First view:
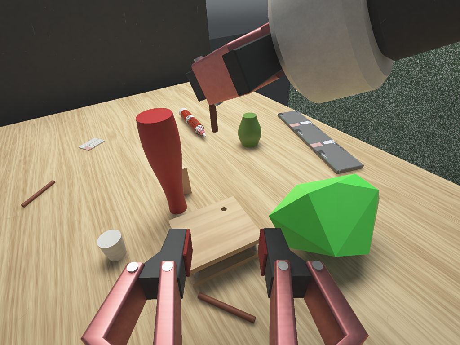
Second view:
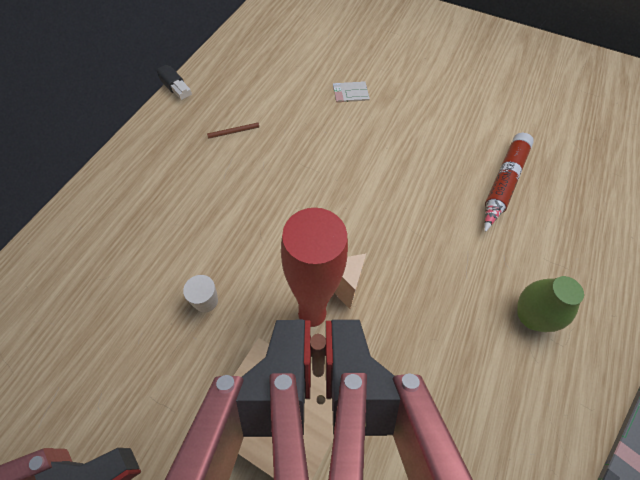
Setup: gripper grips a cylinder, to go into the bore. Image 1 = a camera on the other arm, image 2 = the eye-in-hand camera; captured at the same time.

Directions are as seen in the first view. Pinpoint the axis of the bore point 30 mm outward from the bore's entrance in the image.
(221, 184)
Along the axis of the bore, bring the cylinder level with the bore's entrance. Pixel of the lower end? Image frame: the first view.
(223, 212)
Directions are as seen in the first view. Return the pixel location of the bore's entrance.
(223, 209)
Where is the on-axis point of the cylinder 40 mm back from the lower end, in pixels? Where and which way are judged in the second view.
(318, 346)
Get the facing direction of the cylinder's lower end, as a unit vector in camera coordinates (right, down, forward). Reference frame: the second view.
[-0.01, 0.48, 0.88]
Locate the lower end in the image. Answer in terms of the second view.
(318, 371)
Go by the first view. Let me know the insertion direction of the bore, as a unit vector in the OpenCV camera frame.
[0.06, 0.79, 0.61]
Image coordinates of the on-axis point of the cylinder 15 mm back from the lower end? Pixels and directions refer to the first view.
(212, 111)
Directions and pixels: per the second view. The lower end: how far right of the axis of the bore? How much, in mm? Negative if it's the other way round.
-3
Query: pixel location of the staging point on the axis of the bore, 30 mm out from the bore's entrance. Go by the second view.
(322, 390)
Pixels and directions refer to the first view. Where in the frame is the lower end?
(214, 130)
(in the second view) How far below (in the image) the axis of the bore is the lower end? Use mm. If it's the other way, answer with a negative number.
2
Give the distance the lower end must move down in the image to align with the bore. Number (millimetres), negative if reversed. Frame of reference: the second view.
-2
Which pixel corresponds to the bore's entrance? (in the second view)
(320, 399)
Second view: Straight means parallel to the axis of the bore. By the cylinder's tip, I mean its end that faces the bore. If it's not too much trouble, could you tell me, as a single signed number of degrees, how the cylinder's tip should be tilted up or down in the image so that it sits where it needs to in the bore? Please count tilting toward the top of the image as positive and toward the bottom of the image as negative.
-2°
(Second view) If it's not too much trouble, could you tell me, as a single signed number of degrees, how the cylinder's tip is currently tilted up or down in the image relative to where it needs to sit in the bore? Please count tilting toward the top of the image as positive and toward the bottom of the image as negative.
+2°
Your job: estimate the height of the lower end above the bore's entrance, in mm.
84 mm
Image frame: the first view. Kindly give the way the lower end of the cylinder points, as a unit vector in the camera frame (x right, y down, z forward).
[0.06, 0.77, 0.64]
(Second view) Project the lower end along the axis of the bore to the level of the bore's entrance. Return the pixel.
(314, 403)
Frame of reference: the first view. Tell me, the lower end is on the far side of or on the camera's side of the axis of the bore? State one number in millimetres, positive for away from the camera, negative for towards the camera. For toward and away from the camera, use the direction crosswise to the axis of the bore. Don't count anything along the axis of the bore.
-4
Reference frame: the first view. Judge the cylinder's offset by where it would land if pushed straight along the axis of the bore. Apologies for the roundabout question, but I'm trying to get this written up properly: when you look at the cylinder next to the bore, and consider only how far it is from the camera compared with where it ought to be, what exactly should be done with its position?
Move it farther from the camera
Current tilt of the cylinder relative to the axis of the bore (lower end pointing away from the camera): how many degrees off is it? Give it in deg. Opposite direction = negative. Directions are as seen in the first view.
2
